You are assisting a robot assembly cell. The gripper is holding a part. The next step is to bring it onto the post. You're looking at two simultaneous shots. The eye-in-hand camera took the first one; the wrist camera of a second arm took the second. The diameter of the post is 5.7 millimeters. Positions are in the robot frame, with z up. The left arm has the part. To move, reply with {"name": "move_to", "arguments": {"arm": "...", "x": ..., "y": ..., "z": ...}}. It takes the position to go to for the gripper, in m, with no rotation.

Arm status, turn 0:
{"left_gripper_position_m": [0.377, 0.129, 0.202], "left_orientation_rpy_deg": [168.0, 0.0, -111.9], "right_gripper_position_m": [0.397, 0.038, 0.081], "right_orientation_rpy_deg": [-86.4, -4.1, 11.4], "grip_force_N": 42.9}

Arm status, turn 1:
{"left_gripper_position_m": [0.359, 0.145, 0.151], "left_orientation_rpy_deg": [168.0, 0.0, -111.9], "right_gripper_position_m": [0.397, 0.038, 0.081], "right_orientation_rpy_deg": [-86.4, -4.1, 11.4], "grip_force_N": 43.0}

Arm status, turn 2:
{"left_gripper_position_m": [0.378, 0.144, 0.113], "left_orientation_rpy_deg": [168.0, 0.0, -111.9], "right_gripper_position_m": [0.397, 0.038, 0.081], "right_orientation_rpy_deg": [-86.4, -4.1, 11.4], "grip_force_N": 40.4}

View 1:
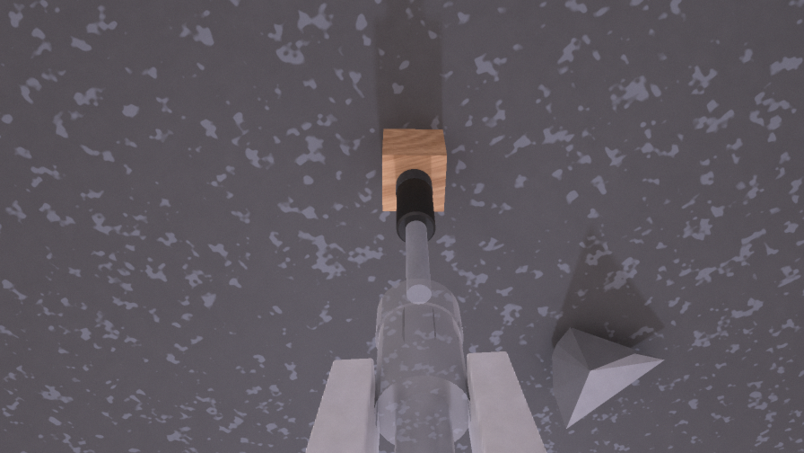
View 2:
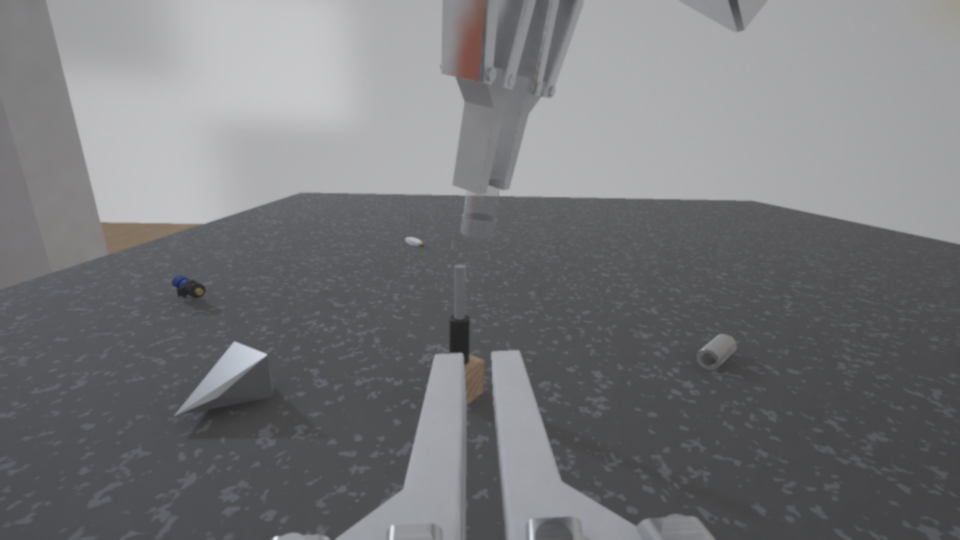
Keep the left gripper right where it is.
{"name": "move_to", "arguments": {"arm": "left", "x": 0.378, "y": 0.144, "z": 0.113}}

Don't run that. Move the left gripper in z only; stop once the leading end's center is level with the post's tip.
{"name": "move_to", "arguments": {"arm": "left", "x": 0.378, "y": 0.144, "z": 0.095}}
